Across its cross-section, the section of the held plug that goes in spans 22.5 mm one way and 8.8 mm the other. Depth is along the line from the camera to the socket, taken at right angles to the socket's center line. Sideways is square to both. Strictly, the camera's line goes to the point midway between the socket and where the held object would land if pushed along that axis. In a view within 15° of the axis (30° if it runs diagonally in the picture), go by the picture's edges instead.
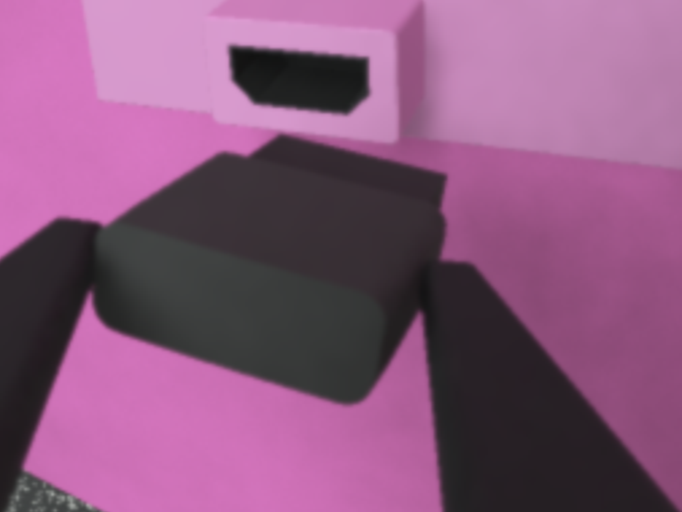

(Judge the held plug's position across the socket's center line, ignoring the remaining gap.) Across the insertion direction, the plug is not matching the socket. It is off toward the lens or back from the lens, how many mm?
Toward the lens, 14 mm.
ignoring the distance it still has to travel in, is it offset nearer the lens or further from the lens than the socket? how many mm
nearer the lens, 14 mm
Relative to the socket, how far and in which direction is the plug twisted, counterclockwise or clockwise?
It's twisted 7° clockwise.
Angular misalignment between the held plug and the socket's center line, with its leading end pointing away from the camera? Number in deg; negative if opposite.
12
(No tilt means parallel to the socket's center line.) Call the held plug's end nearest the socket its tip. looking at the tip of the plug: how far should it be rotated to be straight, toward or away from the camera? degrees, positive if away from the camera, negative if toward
-12°
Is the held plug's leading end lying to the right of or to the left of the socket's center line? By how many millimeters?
Right, 16 mm
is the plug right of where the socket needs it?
yes
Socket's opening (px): [298, 80]
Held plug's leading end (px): [357, 184]
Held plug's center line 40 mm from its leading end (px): [236, 306]
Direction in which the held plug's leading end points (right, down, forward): [0.31, -0.24, 0.92]
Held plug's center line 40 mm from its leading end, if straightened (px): [231, 388]
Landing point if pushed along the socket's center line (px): [422, 78]
